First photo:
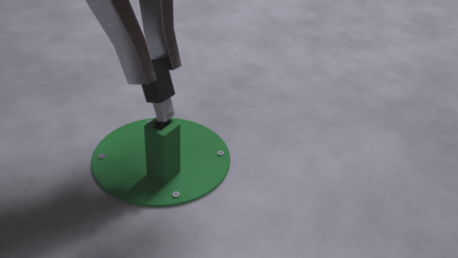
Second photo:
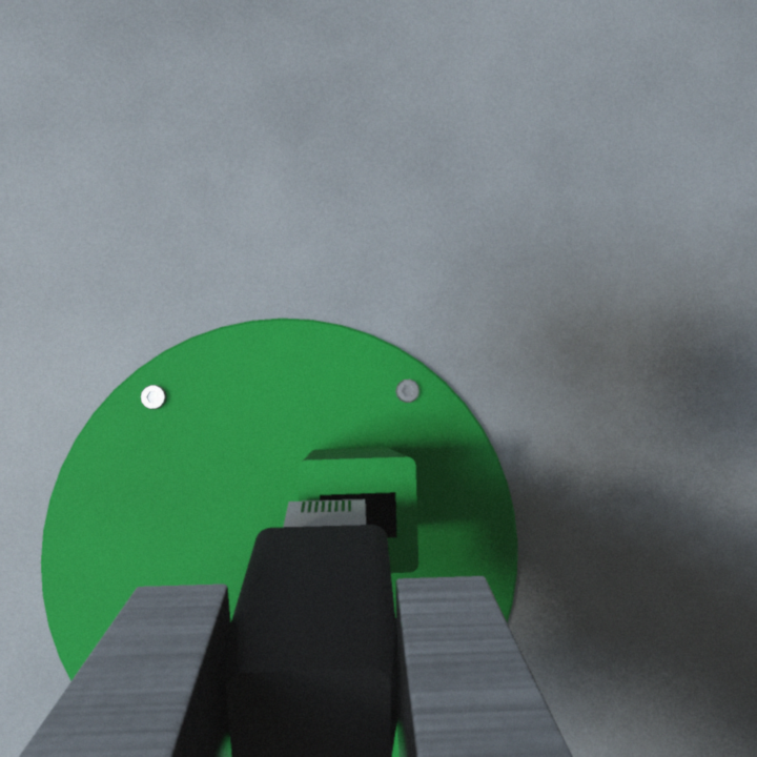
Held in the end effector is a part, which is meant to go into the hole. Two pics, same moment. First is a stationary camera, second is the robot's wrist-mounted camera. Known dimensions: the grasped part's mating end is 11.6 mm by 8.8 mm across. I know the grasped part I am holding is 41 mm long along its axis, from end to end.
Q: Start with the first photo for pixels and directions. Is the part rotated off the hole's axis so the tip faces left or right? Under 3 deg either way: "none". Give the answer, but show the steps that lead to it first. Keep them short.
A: Tip at [166, 118]
20 mm back along its center line: [159, 91]
If it were straight, that would be at [166, 93]
The difference has a component of 6.9 px left
At about 1.49 px/mm, that's 6.9 / 1.49 = 4.6 mm
Its rear end leans asin(4.6 / 20) = 13° that way, so its tip points right
Answer: Right

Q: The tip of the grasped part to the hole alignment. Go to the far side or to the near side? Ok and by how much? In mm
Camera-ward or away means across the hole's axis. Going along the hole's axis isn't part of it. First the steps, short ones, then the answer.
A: Tip at [166, 118], hole at [162, 124]
Gap along the axis ≈ 2.9 mm
Pushed straight in, it lands at [166, 121]
Its miss has a component of 3.0 px to the far side
Scale that way ≈ 0.83 px/mm
Offset = 3.0 / 0.83 = 3.6 mm
Answer: Near side, 3.6 mm

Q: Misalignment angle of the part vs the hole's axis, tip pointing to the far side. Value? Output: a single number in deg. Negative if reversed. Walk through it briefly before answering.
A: Tip at [166, 118]
20 mm back along its center line: [159, 91]
If it were straight, that would be at [166, 93]
The difference has a component of 3.7 px to the far side
At about 0.78 px/mm, that's 3.7 / 0.78 = 4.7 mm
Its rear end leans asin(4.7 / 20) = 14° that way, so its tip points to the near side
Answer: -14
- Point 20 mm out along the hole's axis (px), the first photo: [161, 100]
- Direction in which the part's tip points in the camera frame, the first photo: [0.20, 0.90, 0.39]
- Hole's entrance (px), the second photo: [358, 516]
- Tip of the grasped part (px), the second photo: [327, 519]
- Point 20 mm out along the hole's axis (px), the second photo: [364, 538]
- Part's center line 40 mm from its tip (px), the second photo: [310, 724]
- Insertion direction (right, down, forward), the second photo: [-0.07, 0.07, 0.99]
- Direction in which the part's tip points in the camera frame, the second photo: [-0.04, -0.26, 0.96]
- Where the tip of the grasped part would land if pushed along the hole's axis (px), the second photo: [327, 516]

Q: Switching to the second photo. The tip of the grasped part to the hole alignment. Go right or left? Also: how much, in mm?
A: Right, 4.9 mm

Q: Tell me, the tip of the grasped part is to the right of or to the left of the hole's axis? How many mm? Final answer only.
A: Left, 4.9 mm
